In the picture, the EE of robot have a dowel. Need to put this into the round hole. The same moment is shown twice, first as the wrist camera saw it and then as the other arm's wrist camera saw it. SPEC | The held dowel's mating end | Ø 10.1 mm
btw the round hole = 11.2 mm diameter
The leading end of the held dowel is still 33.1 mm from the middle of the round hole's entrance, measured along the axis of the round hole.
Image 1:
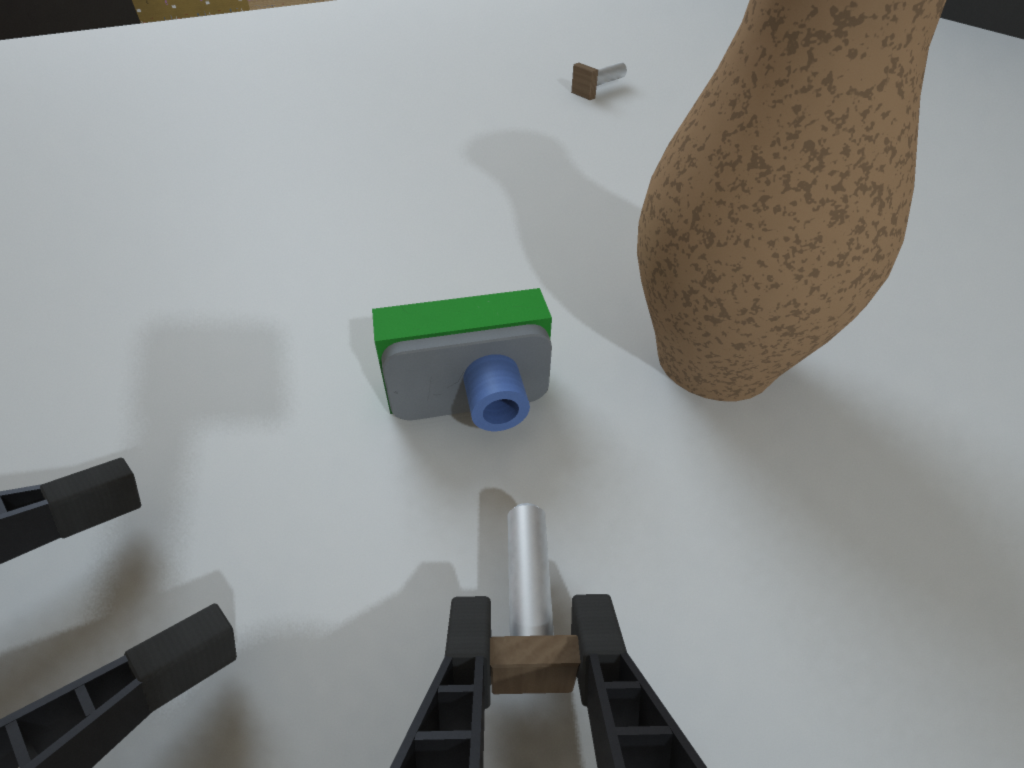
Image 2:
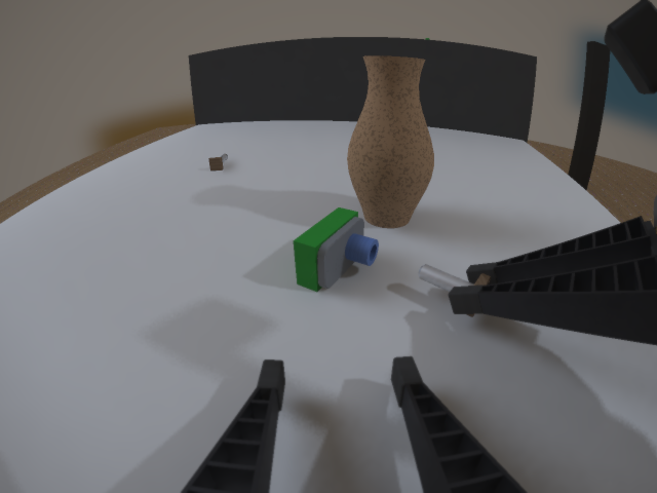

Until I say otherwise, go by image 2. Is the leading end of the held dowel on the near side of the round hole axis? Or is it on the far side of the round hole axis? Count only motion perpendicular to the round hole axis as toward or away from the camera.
far side
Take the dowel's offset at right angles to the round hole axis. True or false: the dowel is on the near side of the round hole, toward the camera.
False
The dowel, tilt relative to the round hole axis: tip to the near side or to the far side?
far side
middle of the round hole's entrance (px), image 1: (500, 411)
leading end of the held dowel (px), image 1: (526, 509)
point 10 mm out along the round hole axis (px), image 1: (507, 437)
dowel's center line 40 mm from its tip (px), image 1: (533, 668)
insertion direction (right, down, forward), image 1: [-0.21, -0.70, 0.68]
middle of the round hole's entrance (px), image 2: (373, 252)
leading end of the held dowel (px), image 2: (420, 270)
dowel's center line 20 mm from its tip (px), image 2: (449, 282)
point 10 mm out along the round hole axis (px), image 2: (387, 256)
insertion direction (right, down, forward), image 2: [-0.86, -0.26, 0.45]
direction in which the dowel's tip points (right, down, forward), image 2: [-0.74, -0.34, 0.58]
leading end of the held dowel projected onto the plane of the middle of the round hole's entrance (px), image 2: (372, 256)
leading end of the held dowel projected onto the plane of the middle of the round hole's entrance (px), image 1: (501, 417)
